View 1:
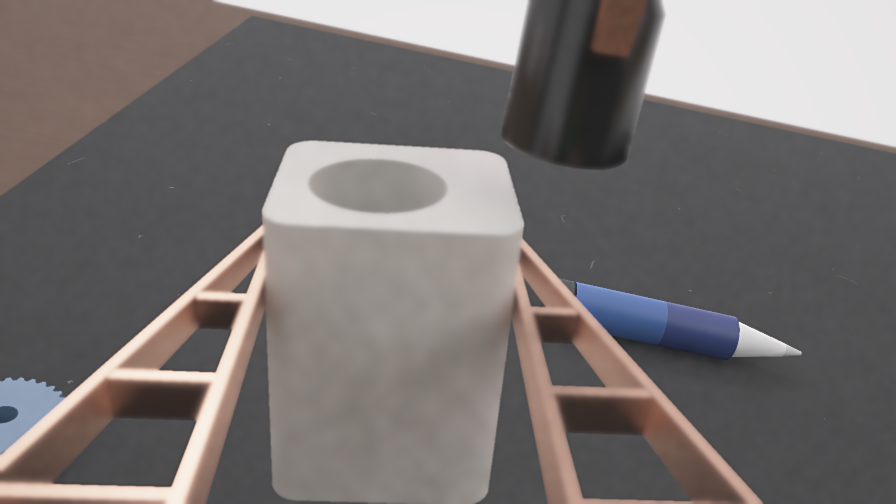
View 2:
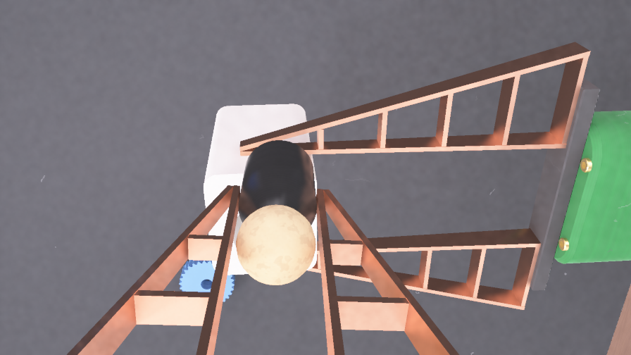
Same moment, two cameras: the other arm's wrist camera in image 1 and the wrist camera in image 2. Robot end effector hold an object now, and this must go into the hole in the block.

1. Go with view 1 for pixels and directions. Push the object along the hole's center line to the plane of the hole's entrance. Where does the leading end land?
x=554, y=205

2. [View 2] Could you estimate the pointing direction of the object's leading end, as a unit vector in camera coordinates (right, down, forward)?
[-0.04, -0.42, 0.91]

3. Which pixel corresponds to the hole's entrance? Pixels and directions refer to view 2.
x=266, y=233

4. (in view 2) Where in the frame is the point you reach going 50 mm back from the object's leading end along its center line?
x=275, y=265

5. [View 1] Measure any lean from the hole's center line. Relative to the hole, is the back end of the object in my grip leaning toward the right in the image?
Yes

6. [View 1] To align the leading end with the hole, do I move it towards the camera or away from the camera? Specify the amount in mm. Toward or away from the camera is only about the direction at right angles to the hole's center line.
away, 2 mm

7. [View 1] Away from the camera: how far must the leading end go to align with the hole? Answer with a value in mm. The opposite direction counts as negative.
2

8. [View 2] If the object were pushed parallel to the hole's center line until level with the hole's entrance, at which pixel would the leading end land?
x=278, y=155

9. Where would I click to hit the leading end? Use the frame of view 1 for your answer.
x=563, y=147

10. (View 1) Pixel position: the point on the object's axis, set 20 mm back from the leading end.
x=592, y=23

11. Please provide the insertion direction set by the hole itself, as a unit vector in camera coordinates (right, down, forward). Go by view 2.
[-0.08, -0.50, 0.86]

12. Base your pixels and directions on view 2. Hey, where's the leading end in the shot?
x=279, y=171

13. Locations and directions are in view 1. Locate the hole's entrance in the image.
x=378, y=184

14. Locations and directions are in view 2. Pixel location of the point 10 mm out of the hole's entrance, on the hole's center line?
x=266, y=250

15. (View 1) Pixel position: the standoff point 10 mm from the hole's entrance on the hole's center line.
x=380, y=128

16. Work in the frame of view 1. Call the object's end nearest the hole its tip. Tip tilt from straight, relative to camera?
3° toward the camera.
